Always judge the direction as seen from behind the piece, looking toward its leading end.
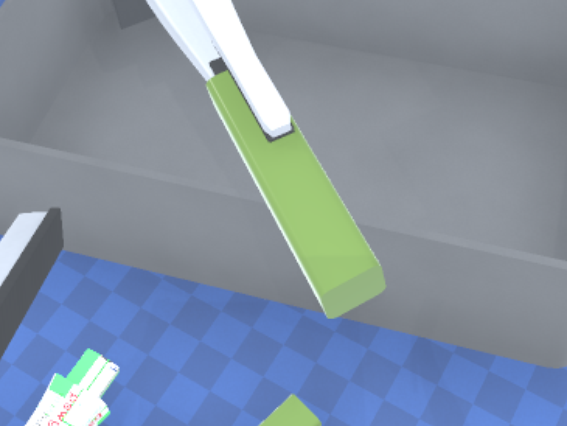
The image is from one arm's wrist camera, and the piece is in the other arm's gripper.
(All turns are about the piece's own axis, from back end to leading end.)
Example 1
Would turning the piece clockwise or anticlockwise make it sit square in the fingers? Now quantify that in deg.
7° anticlockwise
